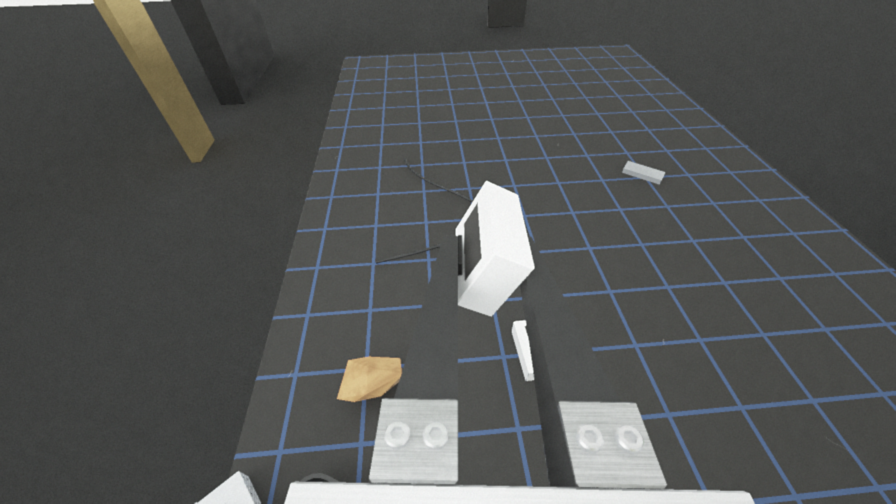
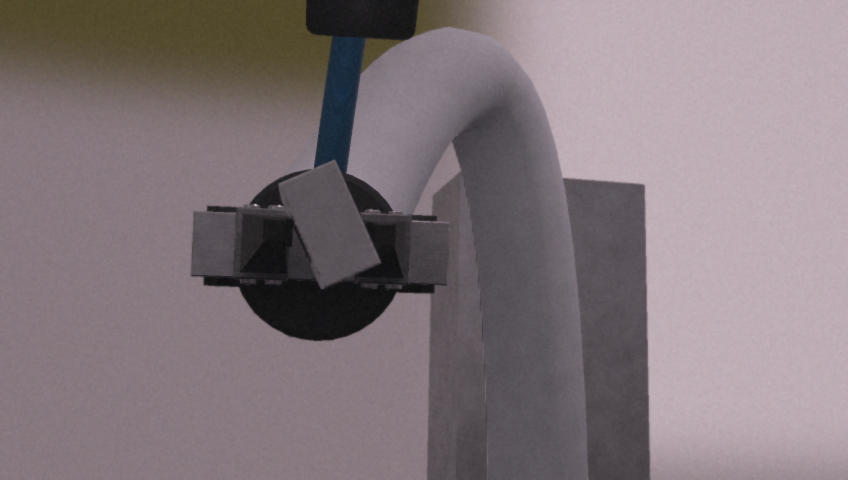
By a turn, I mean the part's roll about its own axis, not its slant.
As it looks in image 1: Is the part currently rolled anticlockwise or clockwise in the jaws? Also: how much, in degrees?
26° clockwise

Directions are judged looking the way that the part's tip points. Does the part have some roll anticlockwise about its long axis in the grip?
no
